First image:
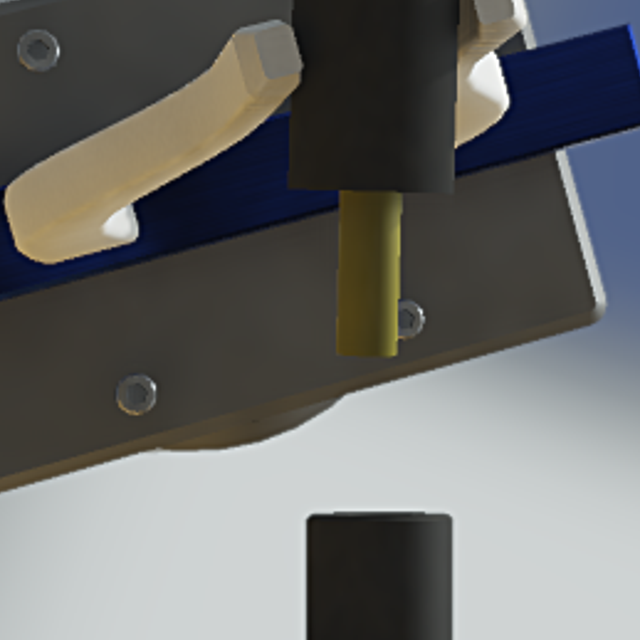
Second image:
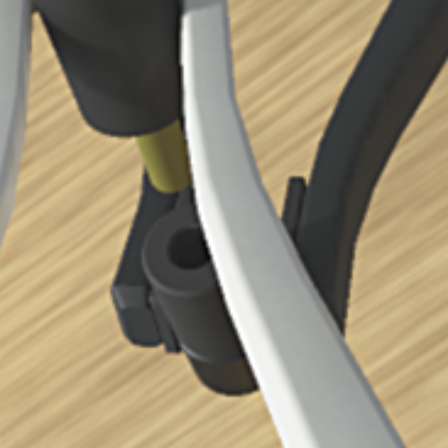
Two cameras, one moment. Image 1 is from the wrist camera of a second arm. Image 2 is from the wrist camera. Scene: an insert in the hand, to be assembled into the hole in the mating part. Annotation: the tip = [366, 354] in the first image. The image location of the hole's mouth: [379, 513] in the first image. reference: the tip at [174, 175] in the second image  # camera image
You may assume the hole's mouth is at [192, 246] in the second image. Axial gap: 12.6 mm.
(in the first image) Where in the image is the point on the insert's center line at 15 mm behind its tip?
[371, 163]
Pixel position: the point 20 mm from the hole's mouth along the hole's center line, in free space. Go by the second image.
[144, 138]
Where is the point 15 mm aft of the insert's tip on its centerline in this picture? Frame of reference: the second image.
[134, 73]
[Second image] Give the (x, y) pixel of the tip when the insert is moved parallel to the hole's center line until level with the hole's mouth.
[202, 241]
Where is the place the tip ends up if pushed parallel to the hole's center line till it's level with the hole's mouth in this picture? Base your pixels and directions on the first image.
[366, 514]
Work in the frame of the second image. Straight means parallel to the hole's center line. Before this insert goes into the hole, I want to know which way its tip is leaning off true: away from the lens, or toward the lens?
Toward the lens
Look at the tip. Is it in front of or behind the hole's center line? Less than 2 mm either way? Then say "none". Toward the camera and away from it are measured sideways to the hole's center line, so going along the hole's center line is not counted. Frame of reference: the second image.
none
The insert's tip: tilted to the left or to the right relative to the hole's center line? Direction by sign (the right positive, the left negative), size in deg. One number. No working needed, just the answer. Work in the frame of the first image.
-2
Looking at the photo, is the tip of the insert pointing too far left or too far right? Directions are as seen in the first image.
It's pointing too far left.
